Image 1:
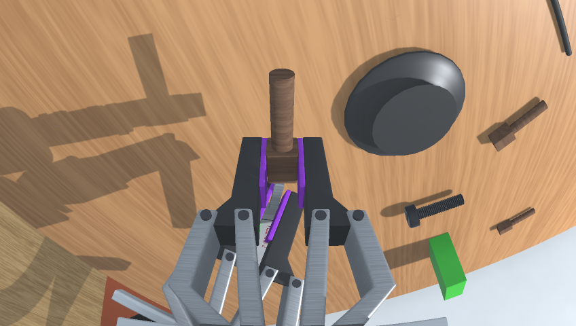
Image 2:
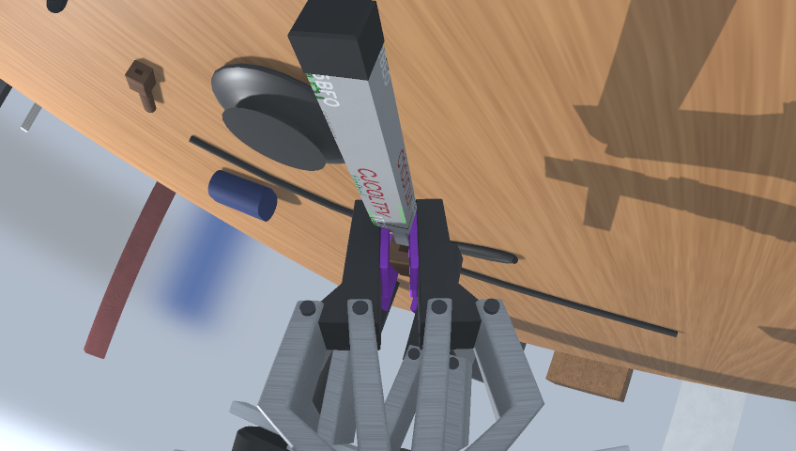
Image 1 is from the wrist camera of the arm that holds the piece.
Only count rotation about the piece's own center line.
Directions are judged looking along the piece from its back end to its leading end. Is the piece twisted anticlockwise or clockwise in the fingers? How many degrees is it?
0 degrees
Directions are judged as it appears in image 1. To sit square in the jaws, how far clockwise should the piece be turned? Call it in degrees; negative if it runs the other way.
0
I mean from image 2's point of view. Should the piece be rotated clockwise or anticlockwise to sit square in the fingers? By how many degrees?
0 degrees
